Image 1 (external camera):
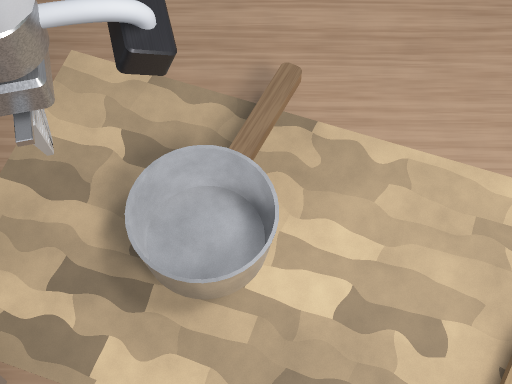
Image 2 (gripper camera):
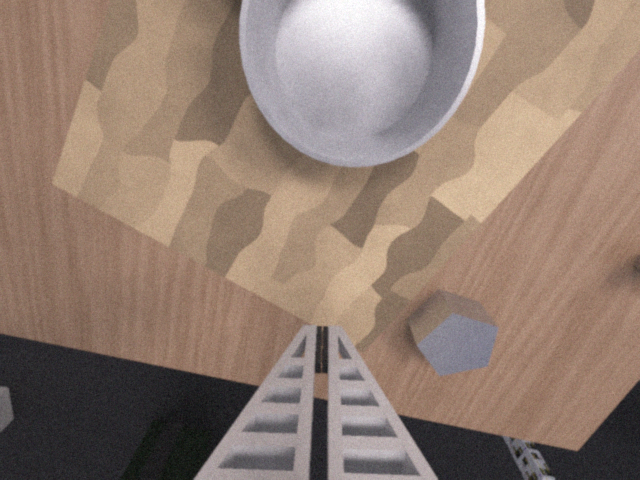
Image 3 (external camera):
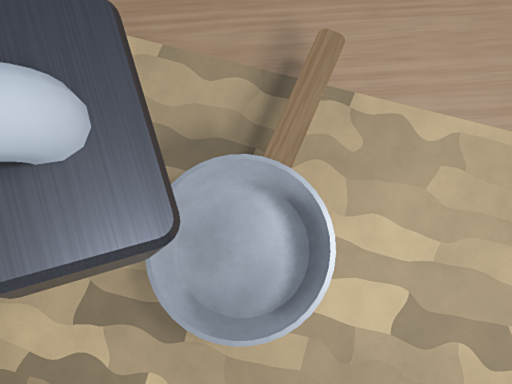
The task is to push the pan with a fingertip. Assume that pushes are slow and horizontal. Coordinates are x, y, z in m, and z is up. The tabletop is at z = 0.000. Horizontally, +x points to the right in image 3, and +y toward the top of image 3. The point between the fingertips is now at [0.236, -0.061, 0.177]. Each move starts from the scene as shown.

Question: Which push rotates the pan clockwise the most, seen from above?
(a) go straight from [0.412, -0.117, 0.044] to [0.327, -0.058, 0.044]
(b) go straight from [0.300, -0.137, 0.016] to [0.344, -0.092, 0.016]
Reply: (a)

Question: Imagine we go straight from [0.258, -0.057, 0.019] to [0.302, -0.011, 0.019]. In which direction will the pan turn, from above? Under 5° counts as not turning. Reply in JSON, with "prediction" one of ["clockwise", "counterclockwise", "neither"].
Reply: {"prediction": "clockwise"}

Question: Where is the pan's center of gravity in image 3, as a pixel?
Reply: [245, 239]
